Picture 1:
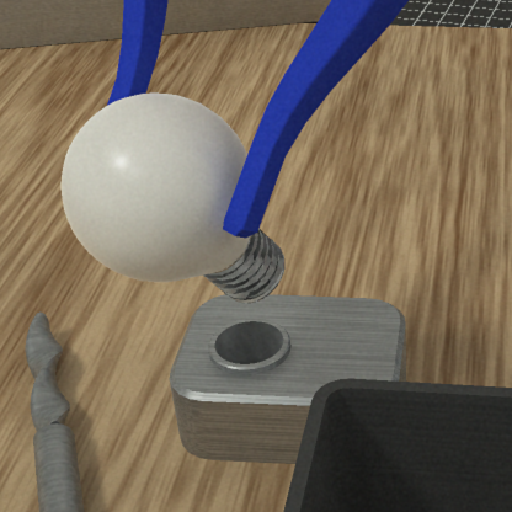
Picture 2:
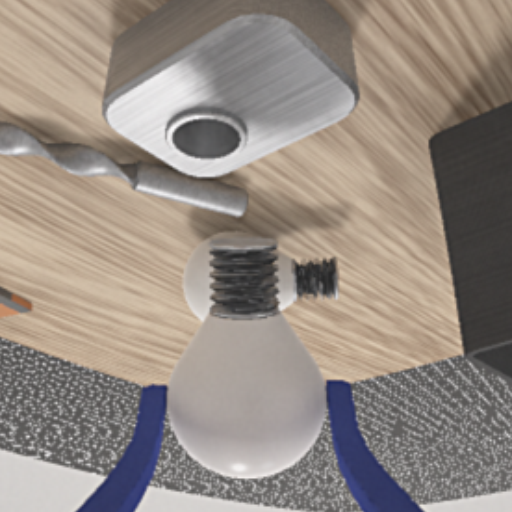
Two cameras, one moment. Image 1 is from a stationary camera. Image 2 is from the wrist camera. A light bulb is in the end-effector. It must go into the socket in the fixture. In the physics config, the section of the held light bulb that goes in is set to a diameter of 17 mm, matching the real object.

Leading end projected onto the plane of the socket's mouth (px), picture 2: (243, 145)
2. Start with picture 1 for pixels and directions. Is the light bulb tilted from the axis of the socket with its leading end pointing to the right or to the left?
Right
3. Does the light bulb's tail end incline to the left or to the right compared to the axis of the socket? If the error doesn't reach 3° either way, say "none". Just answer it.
Left
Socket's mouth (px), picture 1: (249, 342)
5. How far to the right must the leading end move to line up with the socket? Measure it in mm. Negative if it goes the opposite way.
-3.5
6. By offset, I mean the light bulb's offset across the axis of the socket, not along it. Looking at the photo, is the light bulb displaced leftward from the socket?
No
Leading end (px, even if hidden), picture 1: (255, 272)
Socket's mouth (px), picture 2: (206, 139)
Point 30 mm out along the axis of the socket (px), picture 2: (202, 245)
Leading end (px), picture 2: (243, 241)
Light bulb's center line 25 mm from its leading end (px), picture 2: (245, 344)
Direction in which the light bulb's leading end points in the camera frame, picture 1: [0.39, 0.43, 0.82]
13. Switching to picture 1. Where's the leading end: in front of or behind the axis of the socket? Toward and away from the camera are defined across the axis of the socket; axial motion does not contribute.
In front
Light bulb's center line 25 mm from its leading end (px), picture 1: (197, 222)
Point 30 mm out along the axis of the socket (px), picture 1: (237, 245)
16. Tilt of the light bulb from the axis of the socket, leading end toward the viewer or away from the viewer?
Away
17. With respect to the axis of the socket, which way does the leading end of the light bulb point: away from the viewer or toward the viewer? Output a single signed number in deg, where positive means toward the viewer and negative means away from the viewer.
-22
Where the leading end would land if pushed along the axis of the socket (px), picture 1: (265, 362)
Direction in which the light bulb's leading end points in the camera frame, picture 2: [-0.01, -1.00, 0.05]
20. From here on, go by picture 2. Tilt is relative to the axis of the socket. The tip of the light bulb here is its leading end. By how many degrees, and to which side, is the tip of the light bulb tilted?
2° to the left
